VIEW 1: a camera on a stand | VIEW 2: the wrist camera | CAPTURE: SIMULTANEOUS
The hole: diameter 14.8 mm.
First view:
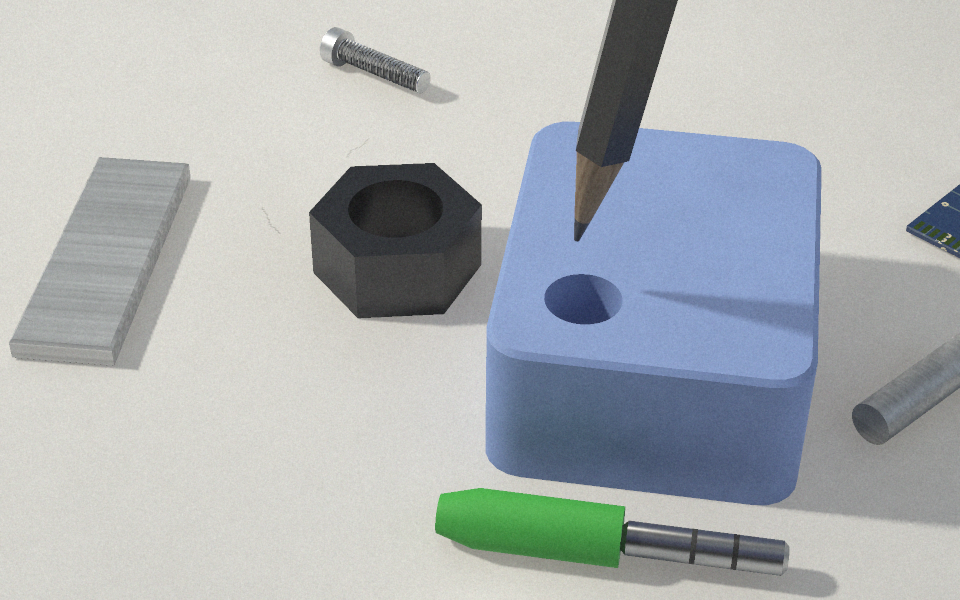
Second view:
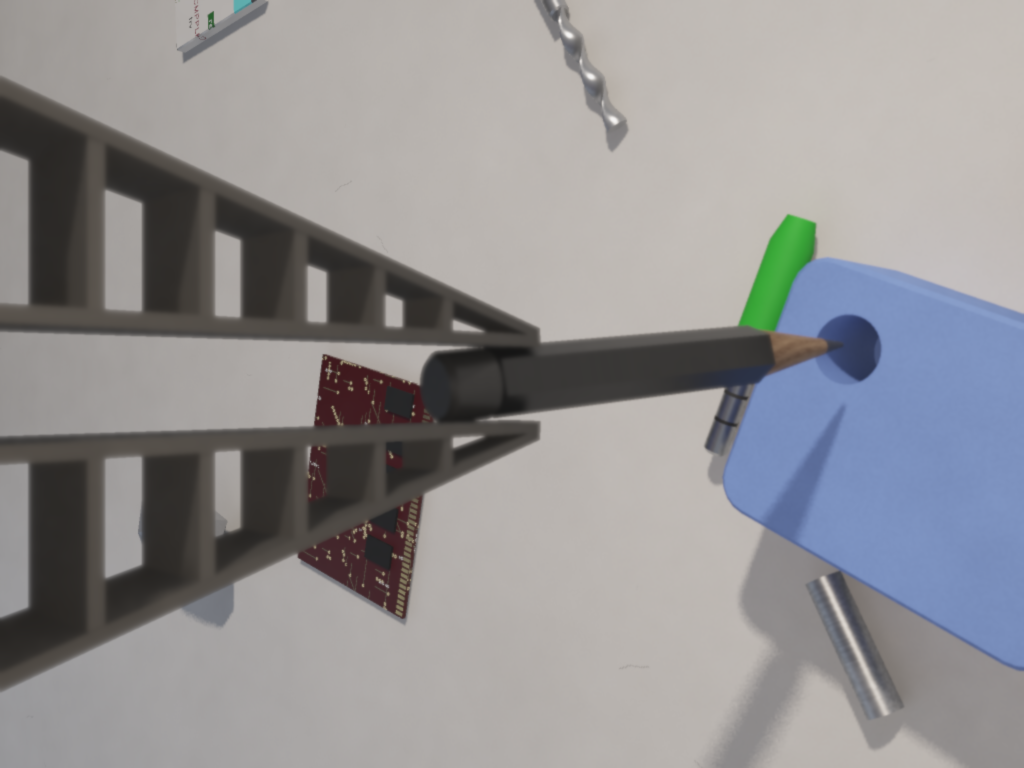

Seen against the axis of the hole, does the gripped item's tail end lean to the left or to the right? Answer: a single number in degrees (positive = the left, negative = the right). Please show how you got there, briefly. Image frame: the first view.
Leading end at (576, 239)
50 mm back along its center line: (633, 40)
If it were straight, that would be at (589, 4)
The difference has a component of 45.8 px to the right
At about 6.06 px/mm, that's 45.8 / 6.06 = 7.6 mm
Its tail end leans asin(7.6 / 50) = 9° that way, so its leading end points to the left
=> -9
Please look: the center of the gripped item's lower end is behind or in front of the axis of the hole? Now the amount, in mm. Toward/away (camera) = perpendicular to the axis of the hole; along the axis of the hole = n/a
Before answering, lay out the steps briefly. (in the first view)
The first view: leading end at (576, 239), hole at (583, 298)
The second view: leading end at (841, 344), hole at (847, 349)
Let g be the gap along the axis, d the offset away from the first view's camera, and s the offset to the right in the first view
s ≈ -1.8 mm
In the first view it looks 10.9 mm out along the axis: 0.77 g + 0.64 d = 10.9
In the second view it looks 1.1 mm out along the axis: 0.43 g - 0.88 d + 0.21 s = 1.1
Solving: g = 11.1 mm, d = 3.7 mm
=> 3.7 mm behind
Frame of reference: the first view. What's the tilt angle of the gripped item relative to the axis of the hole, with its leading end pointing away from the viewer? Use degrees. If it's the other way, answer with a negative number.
10
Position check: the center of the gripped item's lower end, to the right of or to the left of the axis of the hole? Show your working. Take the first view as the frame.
Leading end at (576, 239), hole at (583, 298)
Gap along the axis ≈ 11.2 mm
Pushed straight in, it lands at (574, 285)
Its miss has a component of 9.7 px to the left
Scale that way ≈ 5.3 px/mm
Offset = 9.7 / 5.3 = 1.8 mm
=> left
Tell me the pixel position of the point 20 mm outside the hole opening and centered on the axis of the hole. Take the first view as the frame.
(588, 214)
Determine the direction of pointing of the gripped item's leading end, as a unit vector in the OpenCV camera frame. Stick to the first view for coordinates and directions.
[-0.14, 0.63, 0.77]
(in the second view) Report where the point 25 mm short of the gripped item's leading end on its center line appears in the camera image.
(754, 353)
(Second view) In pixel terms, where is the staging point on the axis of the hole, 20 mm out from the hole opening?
(800, 347)
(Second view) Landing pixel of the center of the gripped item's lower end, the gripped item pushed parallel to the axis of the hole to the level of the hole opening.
(865, 346)
